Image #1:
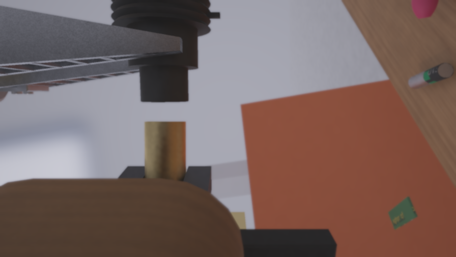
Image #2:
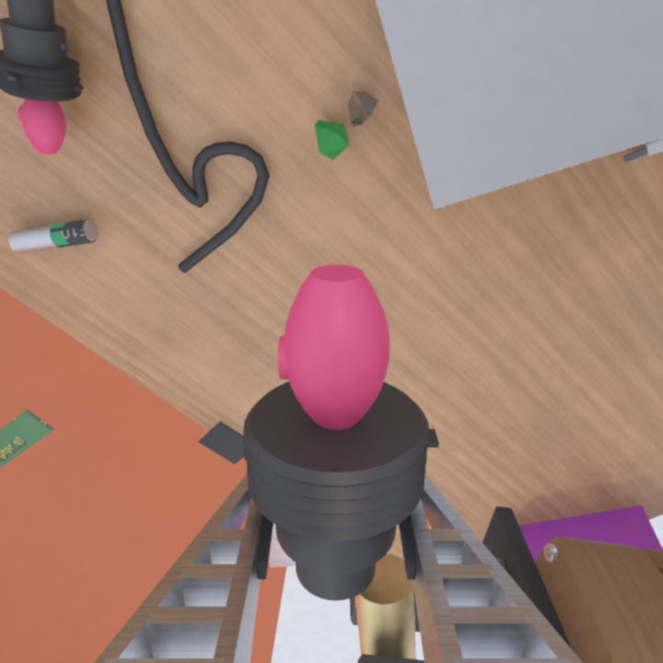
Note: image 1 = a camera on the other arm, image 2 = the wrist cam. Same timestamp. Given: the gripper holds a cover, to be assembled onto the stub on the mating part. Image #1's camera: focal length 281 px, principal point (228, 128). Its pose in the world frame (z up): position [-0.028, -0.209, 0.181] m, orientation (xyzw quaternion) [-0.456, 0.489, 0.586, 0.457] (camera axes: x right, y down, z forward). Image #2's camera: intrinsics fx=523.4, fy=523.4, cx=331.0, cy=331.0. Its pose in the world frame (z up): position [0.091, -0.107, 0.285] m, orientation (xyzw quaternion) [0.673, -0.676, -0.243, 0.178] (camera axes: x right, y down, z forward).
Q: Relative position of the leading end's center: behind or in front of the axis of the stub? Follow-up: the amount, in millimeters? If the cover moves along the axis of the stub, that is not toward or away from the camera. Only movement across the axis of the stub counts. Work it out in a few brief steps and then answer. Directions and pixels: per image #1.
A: Image #1: leading end at (165, 101), stub at (165, 121)
Image #2: leading end at (335, 566), stub at (383, 577)
Let g be the gap along the axis, d the offset away from image #1's camera, and s the offset to the right in image #1
s ≈ 0.0 mm
In image #1 it looks 7.9 mm out along the axis: 1.0 g + 0.01 d = 7.9
In image #2 it looks -10.9 mm across the axis (right is positive): -0.97 d - 0.25 s = -10.9
Solving: g = 7.8 mm, d = 11.2 mm
Answer: behind, 11.2 mm
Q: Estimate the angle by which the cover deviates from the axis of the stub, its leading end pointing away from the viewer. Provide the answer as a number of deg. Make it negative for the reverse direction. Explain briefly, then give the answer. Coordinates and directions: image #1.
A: If it were straight, the cover would be seen about 93° from end-on
It's seen about 89° from end-on
Its tail end leans 93 - 89 = 4° toward the viewer, so its leading end points away from the viewer
Answer: 4
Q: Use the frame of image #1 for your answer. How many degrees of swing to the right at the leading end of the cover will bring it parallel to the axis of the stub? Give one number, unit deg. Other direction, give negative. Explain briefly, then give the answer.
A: Leading end at (165, 101)
30 mm back along its center line: (162, 23)
If it were straight, that would be at (164, 25)
The difference has a component of 1.7 px to the left
At about 2.64 px/mm, that's 1.7 / 2.64 = 0.6 mm
Its tail end leans asin(0.6 / 30) = 1° that way, so its leading end points to the right
Answer: -1
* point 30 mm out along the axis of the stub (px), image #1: (164, 37)
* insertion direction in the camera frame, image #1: [0.00, 1.00, 0.03]
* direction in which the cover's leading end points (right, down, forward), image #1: [0.00, 0.99, 0.12]
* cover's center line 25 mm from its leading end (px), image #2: (336, 482)
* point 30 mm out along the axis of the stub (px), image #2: (376, 481)
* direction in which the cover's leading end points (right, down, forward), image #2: [0.00, 0.91, 0.42]
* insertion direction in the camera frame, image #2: [0.09, 0.90, 0.42]
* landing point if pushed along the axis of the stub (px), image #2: (338, 589)
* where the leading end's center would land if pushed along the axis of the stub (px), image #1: (165, 121)
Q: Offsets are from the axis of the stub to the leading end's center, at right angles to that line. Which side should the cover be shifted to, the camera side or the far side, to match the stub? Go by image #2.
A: The far side, 2.2 mm.
